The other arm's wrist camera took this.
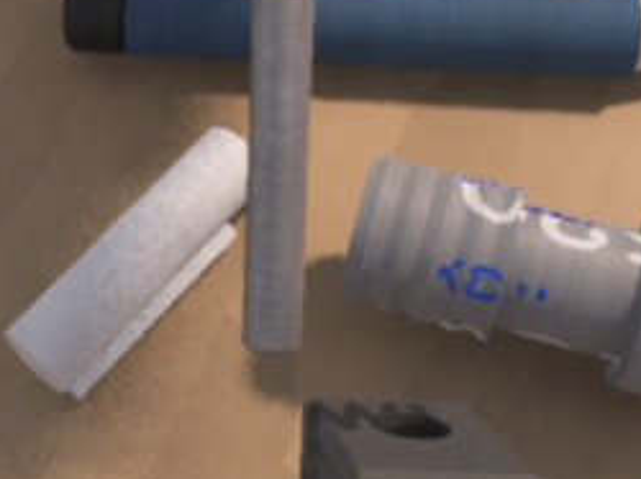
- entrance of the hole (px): x=410, y=425
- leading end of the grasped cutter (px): x=270, y=348
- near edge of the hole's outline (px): x=412, y=438
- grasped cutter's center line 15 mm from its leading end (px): x=277, y=162
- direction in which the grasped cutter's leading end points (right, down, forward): [-0.02, 1.00, 0.08]
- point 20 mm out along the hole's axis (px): x=421, y=161
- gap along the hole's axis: 0.004 m
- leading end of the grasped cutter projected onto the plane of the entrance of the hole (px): x=269, y=400

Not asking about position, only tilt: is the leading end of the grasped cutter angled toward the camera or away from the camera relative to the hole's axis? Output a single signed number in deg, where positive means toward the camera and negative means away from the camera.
-1

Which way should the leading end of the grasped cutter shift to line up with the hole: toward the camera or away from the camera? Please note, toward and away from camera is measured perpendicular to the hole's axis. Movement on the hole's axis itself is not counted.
toward

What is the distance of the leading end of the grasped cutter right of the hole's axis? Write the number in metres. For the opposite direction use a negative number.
-0.011

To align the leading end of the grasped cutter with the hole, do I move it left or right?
right
